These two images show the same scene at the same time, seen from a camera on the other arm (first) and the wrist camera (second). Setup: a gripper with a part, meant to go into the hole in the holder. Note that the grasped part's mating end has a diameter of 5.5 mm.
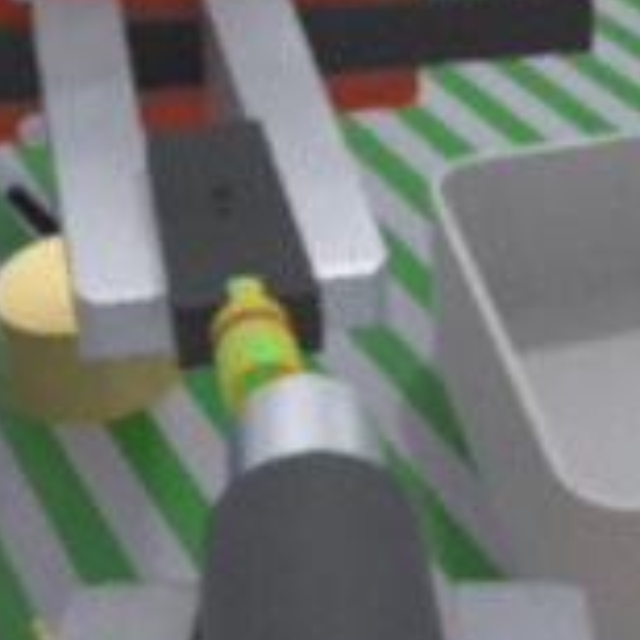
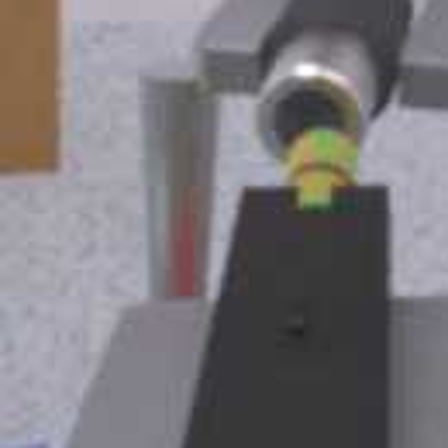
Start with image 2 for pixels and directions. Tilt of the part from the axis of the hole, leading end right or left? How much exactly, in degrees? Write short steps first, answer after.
Leading end at [323, 159]
30 mm back along its center line: [296, 400]
If it were straight, that would be at [244, 396]
The difference has a component of 50.2 px right
At about 17.44 px/mm, that's 50.2 / 17.44 = 2.9 mm
Its back end leans asin(2.9 / 30) = 6° that way, so its leading end points left
Answer: 6° left
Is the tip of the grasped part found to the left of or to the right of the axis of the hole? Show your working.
Leading end at [323, 159], hole at [309, 122]
Gap along the axis ≈ 5.9 mm
Pushed straight in, it lands at [334, 127]
Its miss has a component of 25.2 px right
Scale that way ≈ 11.96 px/mm
Offset = 25.2 / 11.96 = 2.1 mm
Answer: Right
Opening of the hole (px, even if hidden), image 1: [302, 437]
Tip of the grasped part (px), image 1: [266, 395]
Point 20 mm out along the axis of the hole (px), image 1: [288, 288]
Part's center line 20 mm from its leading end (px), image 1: [233, 263]
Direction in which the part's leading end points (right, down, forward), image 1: [0.24, 0.35, -0.91]
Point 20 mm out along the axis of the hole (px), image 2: [262, 245]
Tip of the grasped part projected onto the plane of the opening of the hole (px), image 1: [269, 445]
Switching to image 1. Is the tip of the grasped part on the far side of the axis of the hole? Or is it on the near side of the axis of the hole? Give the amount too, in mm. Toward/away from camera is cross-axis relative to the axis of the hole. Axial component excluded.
0.4 mm to the far side
